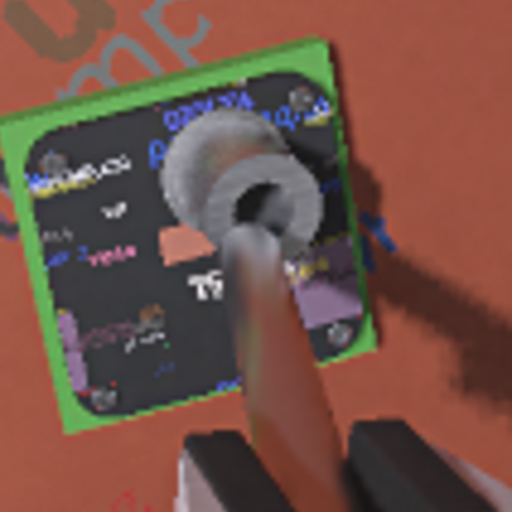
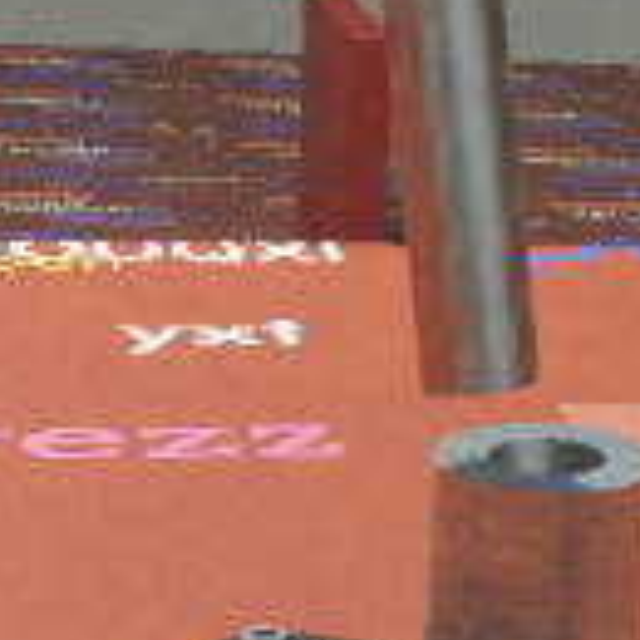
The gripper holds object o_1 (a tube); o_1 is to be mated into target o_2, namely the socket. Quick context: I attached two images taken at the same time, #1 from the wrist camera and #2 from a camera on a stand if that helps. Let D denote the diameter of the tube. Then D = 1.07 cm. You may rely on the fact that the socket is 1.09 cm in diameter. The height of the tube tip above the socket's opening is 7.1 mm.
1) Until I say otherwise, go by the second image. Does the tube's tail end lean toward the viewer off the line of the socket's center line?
No
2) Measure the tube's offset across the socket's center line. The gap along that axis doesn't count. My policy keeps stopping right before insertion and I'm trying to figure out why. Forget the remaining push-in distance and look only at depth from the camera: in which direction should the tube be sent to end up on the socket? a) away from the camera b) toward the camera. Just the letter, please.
a
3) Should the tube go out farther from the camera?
Yes
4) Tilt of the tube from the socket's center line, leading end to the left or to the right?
Right
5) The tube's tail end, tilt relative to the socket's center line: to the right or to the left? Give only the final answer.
Left
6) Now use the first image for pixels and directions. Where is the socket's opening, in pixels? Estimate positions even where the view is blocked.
(263, 212)
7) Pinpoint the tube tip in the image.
(247, 254)
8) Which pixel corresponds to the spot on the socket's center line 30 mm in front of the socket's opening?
(315, 268)
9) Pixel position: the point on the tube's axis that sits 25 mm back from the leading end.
(261, 306)
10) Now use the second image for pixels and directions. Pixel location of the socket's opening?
(547, 456)
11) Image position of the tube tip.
(481, 384)
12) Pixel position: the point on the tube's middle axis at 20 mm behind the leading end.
(459, 165)
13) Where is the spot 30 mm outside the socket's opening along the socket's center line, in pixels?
(566, 136)
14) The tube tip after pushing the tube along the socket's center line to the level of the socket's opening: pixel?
(477, 459)
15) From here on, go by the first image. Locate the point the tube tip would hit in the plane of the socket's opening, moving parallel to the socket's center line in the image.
(237, 241)
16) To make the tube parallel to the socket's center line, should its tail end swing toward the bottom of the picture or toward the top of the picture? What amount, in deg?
0°
